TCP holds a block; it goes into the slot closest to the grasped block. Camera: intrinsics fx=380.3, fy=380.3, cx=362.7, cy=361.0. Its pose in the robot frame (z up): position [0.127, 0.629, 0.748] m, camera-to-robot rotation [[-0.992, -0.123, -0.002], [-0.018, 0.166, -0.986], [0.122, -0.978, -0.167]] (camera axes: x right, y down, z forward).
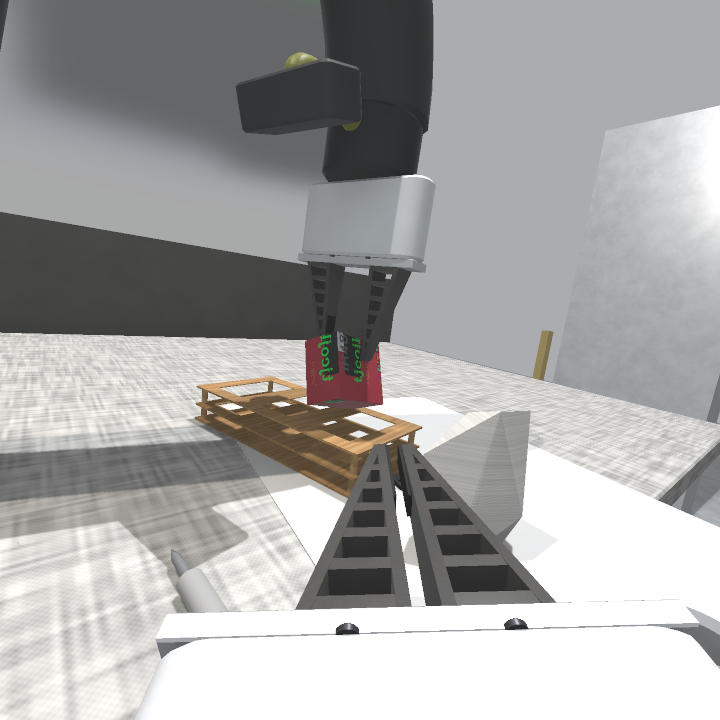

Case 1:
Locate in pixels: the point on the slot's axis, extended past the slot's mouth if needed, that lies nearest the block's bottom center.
(358, 408)
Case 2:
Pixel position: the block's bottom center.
(347, 404)
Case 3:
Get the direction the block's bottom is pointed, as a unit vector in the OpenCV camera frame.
[0.07, 0.97, -0.24]
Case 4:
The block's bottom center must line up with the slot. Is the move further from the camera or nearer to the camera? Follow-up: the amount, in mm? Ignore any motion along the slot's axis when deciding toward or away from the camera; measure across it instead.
Can't tell exactly from this view: somewhere between 8.0 mm nearer and 2.0 mm further. A closer look or another angle would help.
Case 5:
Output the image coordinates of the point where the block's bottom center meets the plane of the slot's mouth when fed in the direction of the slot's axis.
(345, 419)
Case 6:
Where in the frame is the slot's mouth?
(356, 423)
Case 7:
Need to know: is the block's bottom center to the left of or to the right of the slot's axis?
Left
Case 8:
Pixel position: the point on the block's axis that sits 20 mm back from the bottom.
(345, 379)
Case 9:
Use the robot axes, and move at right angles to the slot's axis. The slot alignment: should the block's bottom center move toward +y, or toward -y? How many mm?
Can't tell exactly from this view: probably between 1.0 mm +y and 11.0 mm +y. I'd look again from closer, or from another side.
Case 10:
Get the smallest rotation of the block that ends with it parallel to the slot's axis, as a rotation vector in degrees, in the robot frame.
[-24, -11, 0]
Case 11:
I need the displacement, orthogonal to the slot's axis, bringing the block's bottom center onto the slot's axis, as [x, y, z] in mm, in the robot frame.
[-9.1, 6.6, 0.0]
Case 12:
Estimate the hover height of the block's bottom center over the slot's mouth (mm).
12.3
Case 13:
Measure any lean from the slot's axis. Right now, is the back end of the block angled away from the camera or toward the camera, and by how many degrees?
Away from the camera, 24 degrees
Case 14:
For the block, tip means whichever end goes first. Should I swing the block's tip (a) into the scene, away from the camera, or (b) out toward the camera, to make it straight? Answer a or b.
a
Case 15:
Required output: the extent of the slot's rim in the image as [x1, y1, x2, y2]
[312, 410, 396, 440]
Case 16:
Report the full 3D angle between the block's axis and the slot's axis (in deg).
26
